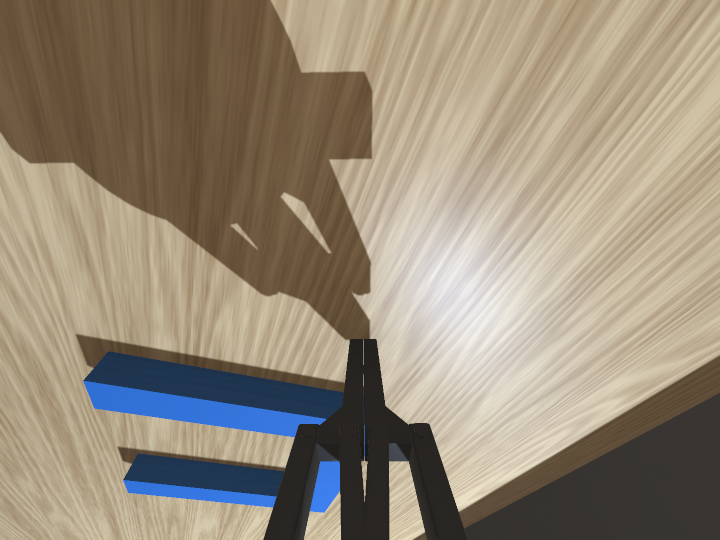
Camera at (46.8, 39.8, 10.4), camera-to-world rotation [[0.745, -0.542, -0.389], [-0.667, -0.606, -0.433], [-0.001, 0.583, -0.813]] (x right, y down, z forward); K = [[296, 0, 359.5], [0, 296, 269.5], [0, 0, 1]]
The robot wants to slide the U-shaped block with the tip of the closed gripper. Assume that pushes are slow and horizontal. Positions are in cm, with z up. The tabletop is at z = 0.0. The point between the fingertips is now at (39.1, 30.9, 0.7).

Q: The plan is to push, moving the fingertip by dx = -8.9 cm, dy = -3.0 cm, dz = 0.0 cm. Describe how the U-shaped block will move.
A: It slides along with almost no turn.

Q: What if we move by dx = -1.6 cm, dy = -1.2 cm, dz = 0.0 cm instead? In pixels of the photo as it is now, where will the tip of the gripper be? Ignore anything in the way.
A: (355, 373)

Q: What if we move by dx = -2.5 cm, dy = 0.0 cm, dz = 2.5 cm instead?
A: (322, 416)

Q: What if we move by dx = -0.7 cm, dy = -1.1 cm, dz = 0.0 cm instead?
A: (367, 364)

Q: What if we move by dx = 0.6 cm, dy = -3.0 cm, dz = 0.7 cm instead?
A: (410, 383)
